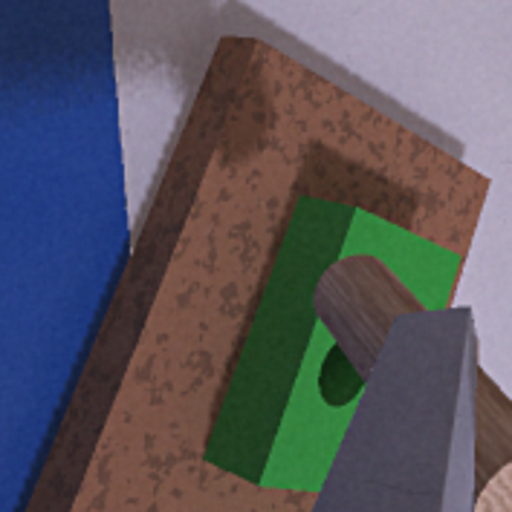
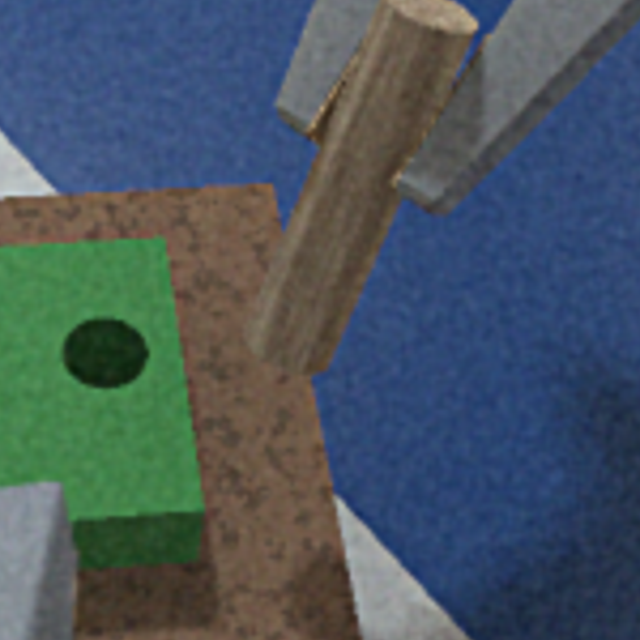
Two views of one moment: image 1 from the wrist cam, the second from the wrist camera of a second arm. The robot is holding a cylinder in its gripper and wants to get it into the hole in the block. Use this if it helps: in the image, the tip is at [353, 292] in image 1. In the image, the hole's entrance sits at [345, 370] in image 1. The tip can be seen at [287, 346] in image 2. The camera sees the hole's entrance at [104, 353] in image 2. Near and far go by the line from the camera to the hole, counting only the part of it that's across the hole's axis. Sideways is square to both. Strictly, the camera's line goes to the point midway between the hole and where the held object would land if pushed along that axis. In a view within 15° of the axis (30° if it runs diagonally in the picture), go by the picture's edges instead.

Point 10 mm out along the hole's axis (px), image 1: [379, 382]
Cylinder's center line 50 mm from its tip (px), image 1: [475, 442]
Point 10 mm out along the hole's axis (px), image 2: [106, 320]
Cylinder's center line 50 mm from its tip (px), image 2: [395, 89]
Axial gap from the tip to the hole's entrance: 20.6 mm
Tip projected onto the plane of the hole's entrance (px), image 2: [274, 414]
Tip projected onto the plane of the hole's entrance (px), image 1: [279, 271]
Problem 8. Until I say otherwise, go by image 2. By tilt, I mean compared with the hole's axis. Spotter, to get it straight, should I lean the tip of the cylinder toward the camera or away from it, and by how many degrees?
Away from the camera, 23°
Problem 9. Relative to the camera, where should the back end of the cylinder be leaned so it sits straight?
Toward the camera
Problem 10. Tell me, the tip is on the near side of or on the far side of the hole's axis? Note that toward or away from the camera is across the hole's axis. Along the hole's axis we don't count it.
Near side
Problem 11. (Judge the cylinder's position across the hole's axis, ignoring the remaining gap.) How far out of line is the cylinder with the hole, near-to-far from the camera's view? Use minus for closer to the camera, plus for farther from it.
-8.8 mm
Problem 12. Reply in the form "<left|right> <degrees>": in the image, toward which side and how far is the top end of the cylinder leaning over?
right 13
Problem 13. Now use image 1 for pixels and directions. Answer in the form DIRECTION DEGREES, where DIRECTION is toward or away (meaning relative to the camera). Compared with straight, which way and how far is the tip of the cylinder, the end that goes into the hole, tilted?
away 18
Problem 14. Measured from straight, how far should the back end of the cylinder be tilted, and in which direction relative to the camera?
18°, away from the camera
